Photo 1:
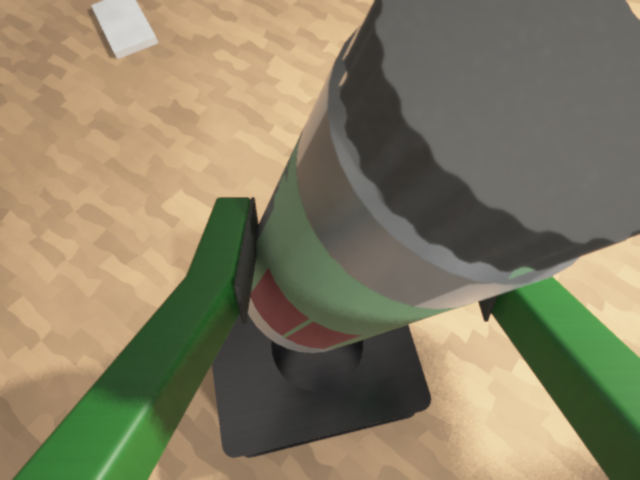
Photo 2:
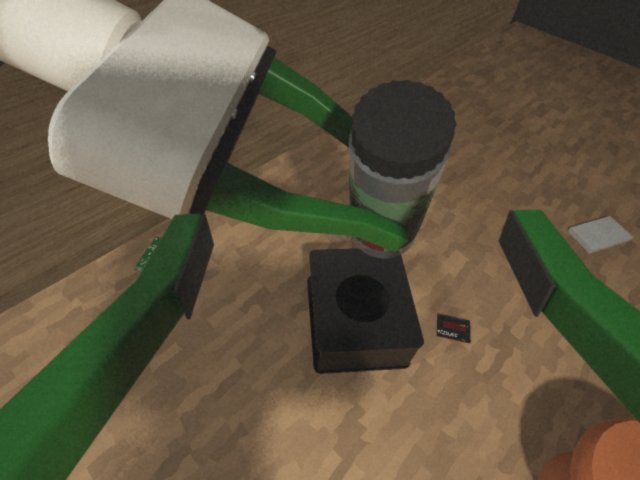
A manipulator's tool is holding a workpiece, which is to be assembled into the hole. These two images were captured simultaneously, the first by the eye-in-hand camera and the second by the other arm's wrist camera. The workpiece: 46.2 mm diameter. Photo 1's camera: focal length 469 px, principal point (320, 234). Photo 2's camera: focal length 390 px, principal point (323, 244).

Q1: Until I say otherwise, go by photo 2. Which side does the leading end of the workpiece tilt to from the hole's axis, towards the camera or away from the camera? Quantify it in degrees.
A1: Away, 18°

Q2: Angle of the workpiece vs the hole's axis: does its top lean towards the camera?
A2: Yes

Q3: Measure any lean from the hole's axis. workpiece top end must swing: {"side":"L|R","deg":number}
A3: {"side":"R","deg":3}

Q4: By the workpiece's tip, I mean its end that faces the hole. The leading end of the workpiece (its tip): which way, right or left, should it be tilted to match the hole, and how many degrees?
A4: Left, 3°
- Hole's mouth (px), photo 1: (317, 342)
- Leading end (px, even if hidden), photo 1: (308, 282)
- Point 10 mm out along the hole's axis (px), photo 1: (316, 338)
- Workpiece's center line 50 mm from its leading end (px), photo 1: (363, 233)
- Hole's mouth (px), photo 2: (362, 297)
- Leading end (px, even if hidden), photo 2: (383, 227)
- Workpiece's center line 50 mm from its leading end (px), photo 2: (390, 191)
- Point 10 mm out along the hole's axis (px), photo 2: (364, 291)
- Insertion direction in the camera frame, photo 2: [-0.08, 0.62, 0.78]
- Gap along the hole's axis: 92.7 mm
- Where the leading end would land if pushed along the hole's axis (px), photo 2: (362, 297)
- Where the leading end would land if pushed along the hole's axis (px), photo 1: (317, 343)
